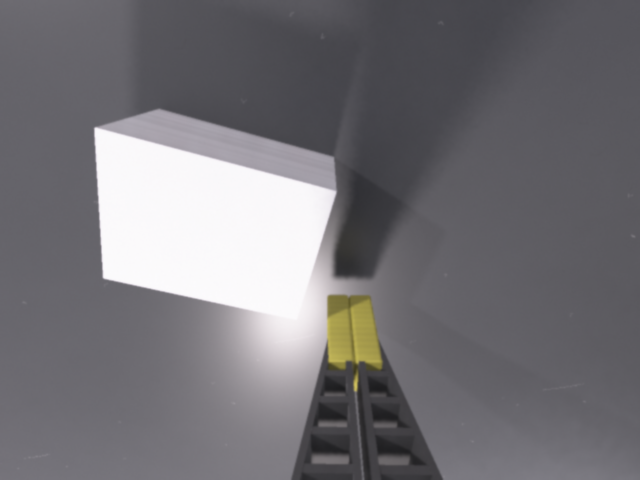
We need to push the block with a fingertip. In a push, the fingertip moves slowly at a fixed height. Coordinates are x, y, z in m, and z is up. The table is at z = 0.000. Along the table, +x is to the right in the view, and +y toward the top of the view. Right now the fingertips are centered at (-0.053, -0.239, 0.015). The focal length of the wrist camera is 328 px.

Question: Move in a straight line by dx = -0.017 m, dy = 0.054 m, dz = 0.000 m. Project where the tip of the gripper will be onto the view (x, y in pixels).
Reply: (305, 187)

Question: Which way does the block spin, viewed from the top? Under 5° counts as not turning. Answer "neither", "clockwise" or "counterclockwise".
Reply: counterclockwise

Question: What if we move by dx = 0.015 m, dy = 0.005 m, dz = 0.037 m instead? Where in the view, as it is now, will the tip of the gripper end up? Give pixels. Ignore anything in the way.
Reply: (402, 374)

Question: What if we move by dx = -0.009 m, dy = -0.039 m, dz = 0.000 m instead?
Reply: (326, 370)
